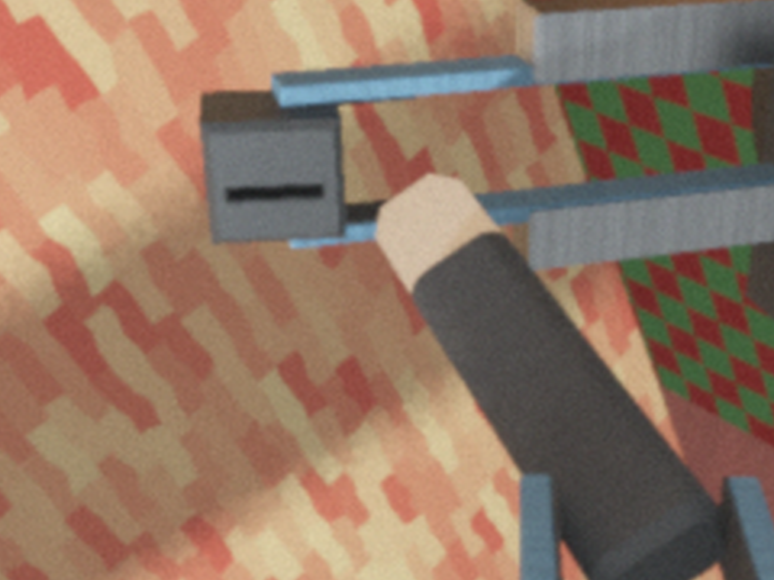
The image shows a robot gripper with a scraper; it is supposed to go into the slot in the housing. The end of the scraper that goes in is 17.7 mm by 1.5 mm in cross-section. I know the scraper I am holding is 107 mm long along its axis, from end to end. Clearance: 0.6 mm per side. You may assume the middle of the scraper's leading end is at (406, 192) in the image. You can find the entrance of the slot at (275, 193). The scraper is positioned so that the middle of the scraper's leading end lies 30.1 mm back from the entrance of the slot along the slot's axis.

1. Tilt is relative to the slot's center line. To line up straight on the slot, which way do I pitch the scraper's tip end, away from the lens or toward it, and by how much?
Away from the lens, 6°
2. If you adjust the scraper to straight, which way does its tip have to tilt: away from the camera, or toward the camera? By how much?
Away from the camera, 6 degrees
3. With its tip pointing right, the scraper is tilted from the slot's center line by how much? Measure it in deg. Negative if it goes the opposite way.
-10
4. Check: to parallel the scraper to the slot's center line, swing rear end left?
Yes
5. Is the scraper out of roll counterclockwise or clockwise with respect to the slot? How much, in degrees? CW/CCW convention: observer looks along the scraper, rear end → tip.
31° counterclockwise
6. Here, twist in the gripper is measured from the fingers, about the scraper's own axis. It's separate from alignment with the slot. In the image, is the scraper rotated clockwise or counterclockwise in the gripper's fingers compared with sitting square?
counterclockwise
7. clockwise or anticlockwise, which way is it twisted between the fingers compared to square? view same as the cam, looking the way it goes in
anticlockwise
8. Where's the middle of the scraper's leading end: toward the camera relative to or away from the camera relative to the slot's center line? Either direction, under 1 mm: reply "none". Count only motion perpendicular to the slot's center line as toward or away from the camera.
Toward
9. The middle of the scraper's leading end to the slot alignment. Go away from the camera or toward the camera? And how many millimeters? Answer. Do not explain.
7.9 mm away
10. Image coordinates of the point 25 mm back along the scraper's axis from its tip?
(450, 256)
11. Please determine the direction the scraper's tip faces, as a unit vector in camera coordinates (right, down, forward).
[-0.36, -0.57, 0.74]
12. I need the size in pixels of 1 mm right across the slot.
5.1
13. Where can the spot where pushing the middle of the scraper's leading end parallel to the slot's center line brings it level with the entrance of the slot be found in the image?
(390, 137)
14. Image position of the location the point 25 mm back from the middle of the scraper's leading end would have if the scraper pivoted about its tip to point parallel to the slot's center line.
(422, 247)
